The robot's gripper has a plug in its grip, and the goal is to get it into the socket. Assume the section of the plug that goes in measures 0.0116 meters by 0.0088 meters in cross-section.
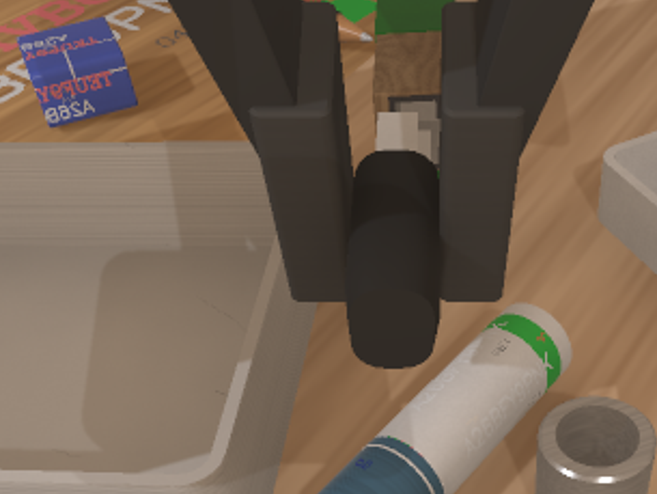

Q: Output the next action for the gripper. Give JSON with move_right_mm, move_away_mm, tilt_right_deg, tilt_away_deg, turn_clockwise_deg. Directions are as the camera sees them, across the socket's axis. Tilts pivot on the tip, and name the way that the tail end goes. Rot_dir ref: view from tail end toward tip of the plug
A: {"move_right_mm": 3.2, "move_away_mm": 3.2, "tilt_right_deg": 0, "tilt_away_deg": 0, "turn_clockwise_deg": -3}
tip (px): (398, 143)
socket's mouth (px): (417, 133)
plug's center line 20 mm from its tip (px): (396, 212)
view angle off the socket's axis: 30°
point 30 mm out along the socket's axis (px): (416, 234)
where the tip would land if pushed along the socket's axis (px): (399, 116)
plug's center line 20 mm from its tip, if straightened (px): (396, 212)
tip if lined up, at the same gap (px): (417, 161)
